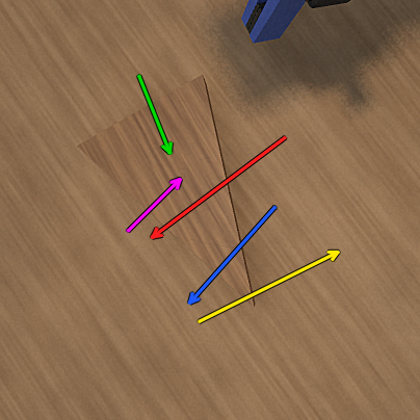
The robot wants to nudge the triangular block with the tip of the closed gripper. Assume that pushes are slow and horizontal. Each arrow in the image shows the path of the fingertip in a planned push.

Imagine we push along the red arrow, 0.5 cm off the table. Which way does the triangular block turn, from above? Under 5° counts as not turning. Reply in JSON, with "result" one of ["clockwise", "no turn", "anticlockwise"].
{"result": "clockwise"}

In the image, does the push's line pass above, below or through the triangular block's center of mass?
Below it

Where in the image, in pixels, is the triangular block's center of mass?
(179, 175)

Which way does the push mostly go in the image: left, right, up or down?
left
